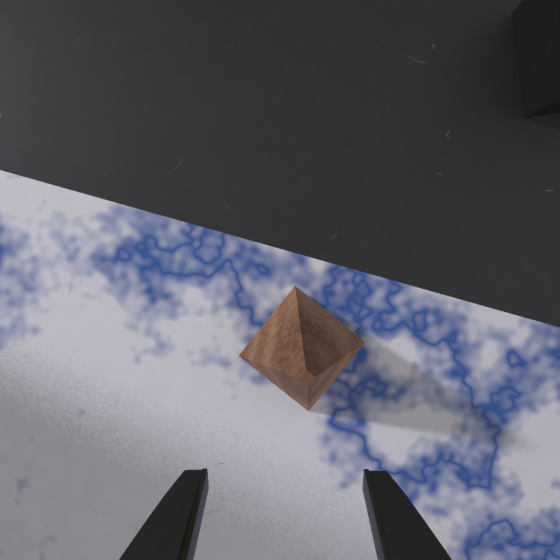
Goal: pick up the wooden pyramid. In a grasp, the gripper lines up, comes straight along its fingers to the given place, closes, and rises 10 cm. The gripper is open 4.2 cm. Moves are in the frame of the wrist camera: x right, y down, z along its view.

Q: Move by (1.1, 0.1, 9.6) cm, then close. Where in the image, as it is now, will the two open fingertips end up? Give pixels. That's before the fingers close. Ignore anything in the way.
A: (263, 394) and (350, 394)

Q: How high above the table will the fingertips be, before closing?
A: 2.0 cm

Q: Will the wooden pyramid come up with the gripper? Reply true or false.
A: false
